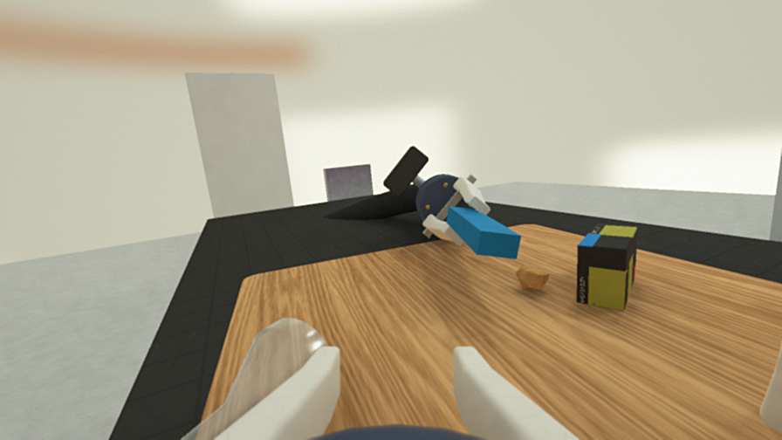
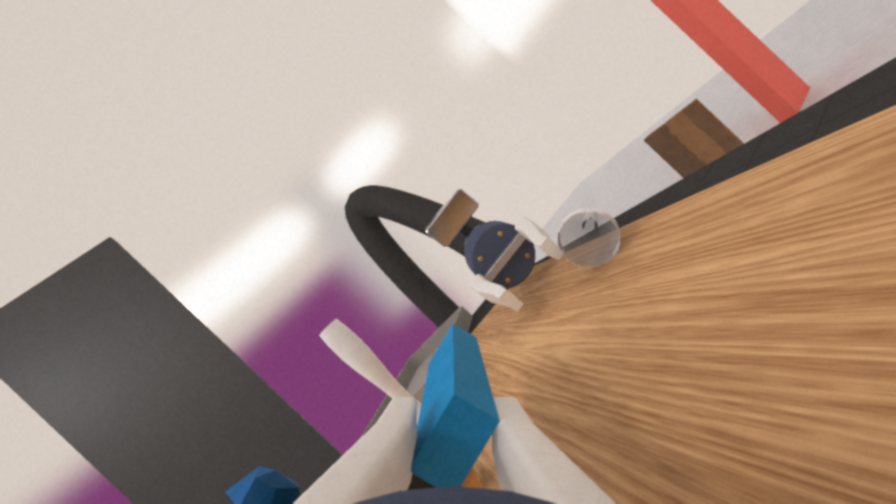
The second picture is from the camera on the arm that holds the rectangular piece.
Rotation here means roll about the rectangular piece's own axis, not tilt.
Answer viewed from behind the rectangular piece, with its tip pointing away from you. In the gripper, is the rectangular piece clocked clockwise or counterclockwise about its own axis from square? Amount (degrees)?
Clockwise, 31 degrees

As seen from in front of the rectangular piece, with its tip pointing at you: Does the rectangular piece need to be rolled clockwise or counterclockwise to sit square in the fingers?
Clockwise

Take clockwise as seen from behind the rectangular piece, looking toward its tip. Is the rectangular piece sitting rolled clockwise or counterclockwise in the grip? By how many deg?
Clockwise, 31 degrees

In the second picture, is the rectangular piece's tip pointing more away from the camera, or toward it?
Away
